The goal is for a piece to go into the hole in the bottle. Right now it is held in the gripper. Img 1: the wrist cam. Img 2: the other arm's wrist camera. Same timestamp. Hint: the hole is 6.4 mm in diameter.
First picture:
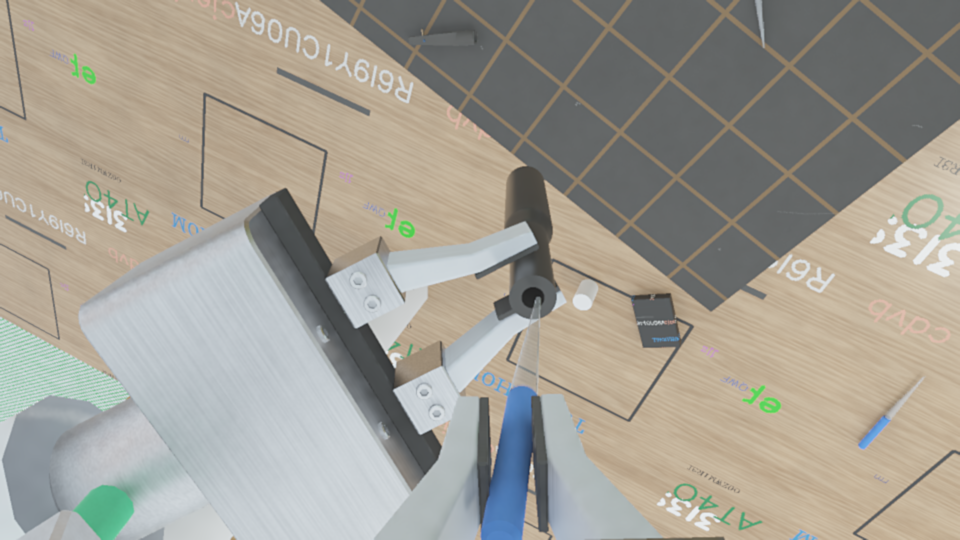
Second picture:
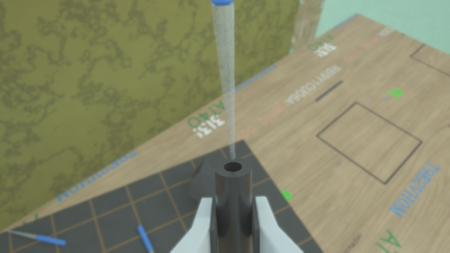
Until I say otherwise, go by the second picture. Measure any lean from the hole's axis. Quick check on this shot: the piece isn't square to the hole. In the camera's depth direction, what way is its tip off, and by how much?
Away from the camera, 5°
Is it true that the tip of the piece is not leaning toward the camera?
Yes
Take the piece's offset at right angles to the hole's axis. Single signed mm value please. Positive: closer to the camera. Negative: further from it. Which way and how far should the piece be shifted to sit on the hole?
1.5
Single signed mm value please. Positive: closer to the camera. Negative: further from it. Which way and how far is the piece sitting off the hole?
-1.5
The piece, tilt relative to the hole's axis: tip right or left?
Right
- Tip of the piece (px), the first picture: [538, 298]
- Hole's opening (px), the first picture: [533, 297]
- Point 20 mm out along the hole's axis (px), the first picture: [535, 328]
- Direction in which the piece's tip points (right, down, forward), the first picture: [0.14, -0.35, 0.93]
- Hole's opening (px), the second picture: [232, 166]
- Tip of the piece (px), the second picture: [232, 158]
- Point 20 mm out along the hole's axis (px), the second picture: [231, 113]
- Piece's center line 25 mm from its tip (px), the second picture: [228, 92]
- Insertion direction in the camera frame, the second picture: [0.03, 0.90, 0.43]
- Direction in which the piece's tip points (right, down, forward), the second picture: [0.07, 0.86, 0.50]
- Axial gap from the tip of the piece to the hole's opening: 2.4 mm
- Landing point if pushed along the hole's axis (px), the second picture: [232, 164]
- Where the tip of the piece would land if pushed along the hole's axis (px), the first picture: [538, 295]
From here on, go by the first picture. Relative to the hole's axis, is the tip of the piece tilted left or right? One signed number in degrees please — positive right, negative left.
5
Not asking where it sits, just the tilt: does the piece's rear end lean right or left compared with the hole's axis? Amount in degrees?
5° left
